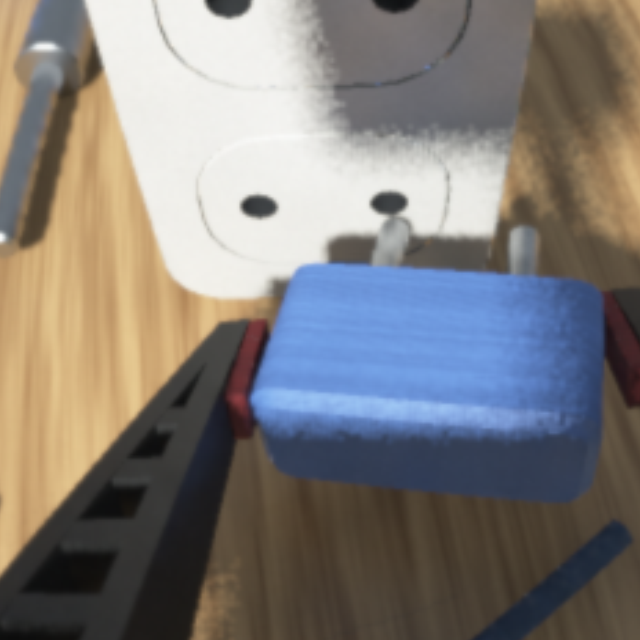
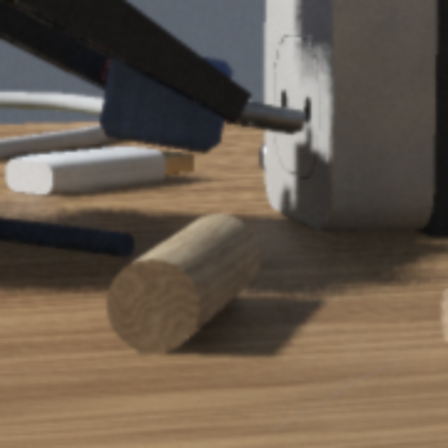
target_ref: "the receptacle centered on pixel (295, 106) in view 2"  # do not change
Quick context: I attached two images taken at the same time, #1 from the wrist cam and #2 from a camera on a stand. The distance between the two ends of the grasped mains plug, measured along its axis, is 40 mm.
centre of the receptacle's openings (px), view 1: x=323, y=204
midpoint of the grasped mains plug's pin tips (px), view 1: x=460, y=231
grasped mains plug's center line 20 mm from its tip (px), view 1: x=443, y=332
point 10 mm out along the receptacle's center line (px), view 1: x=323, y=259
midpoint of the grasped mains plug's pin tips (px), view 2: x=301, y=123
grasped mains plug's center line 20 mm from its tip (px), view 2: x=203, y=106
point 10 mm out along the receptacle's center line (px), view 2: x=249, y=107
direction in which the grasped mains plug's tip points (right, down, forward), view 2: [0.99, 0.17, 0.03]
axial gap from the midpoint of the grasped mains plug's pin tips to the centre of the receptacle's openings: 4 mm
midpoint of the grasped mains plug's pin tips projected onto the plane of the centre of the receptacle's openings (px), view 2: x=321, y=123
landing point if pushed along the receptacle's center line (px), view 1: x=457, y=209
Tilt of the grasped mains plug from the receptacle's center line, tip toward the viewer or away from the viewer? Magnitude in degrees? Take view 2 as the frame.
toward, 12 degrees
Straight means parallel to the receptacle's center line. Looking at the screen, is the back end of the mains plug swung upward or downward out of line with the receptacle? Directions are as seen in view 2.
upward
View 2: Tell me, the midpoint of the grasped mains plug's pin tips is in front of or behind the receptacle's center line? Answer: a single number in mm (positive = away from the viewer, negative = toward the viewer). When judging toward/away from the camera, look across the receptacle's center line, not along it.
-19
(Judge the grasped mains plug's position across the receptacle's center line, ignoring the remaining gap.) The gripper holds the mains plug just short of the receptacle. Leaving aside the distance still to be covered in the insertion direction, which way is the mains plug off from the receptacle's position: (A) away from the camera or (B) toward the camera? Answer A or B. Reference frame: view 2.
B
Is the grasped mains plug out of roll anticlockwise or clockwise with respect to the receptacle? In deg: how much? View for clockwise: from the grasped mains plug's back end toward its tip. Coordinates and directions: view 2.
anticlockwise, 6 degrees
